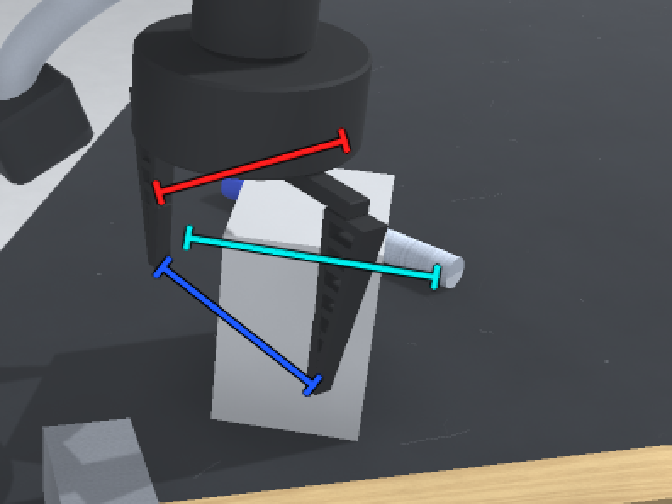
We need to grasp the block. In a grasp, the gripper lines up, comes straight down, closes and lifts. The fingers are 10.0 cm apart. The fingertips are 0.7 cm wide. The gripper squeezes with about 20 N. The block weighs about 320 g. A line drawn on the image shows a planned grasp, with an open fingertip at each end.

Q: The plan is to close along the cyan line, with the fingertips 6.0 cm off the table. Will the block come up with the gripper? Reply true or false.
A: true
